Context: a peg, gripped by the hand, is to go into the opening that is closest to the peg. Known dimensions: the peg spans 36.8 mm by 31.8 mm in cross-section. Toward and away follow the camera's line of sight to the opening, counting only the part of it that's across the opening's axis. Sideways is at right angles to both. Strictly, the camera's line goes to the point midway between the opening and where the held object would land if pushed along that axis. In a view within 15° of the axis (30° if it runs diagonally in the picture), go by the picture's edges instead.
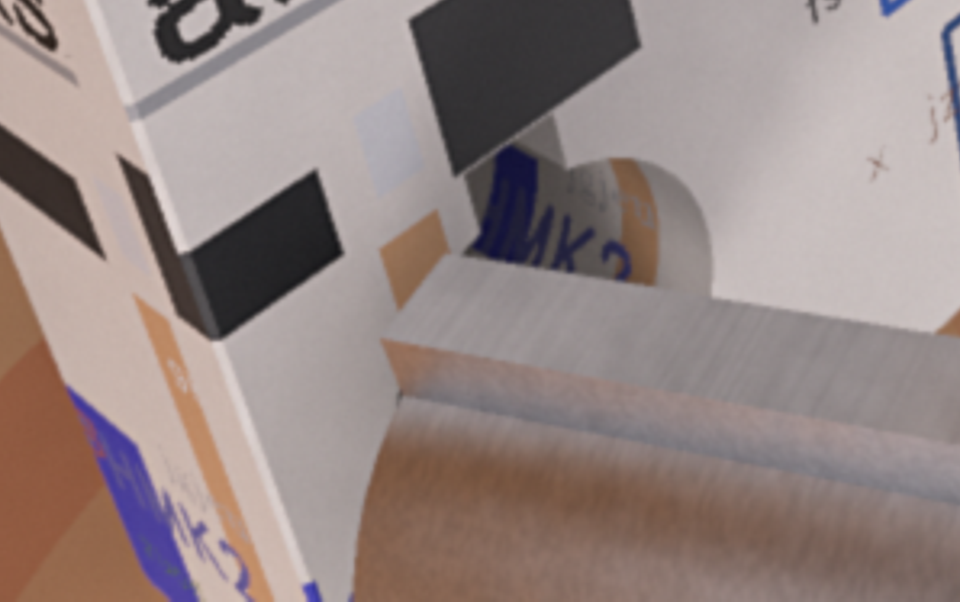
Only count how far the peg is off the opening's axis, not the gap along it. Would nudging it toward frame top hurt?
No
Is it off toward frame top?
No
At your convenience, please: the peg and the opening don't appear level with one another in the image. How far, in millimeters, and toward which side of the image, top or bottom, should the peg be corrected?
Toward the top, 11.9 mm
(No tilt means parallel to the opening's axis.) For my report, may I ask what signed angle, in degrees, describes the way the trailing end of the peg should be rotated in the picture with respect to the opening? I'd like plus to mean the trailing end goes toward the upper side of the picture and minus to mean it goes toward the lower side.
-18°
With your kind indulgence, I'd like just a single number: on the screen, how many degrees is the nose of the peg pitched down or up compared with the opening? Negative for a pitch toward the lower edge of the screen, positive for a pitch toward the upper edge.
-18°
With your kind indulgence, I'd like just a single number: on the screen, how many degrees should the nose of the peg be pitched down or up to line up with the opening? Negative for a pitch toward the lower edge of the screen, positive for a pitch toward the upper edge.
+18°
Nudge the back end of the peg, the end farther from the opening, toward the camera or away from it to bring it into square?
Toward the camera
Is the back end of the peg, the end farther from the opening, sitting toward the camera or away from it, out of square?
Away from it
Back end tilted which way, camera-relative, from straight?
Away from the camera.
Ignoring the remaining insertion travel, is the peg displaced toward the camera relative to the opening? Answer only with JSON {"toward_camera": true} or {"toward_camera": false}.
{"toward_camera": true}
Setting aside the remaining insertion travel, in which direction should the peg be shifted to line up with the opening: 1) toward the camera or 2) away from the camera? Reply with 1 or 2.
2
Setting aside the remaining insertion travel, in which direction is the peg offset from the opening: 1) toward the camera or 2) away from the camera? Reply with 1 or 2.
1
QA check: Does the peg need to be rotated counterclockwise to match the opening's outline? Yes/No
No
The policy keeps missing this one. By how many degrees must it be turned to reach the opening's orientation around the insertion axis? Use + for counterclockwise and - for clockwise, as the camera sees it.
-3°
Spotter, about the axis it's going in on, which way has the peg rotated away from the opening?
Counterclockwise
